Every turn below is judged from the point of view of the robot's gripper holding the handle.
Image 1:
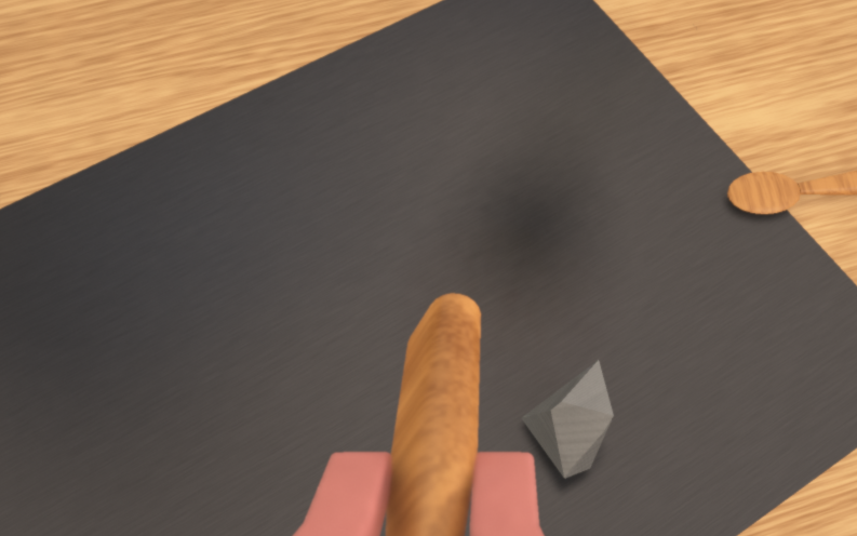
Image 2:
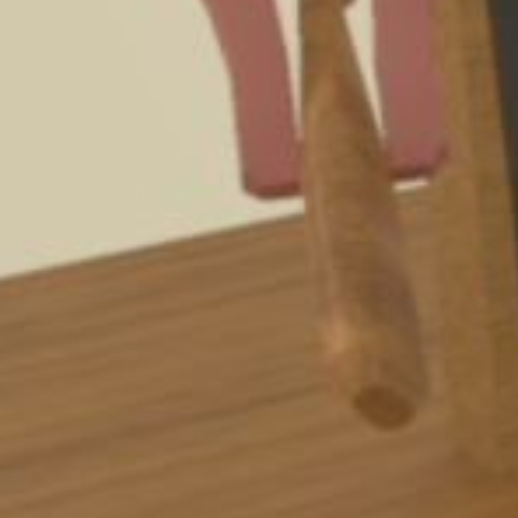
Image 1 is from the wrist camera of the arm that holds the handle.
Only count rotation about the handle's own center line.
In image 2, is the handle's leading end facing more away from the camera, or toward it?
Toward
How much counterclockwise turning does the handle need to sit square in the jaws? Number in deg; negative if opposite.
30.2
